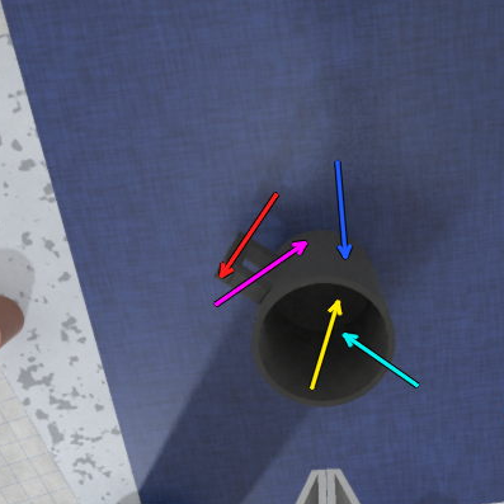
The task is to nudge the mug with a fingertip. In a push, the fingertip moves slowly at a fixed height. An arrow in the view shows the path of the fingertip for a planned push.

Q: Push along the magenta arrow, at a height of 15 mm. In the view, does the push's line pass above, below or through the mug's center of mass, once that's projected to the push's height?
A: Above it

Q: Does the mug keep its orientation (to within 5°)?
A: No
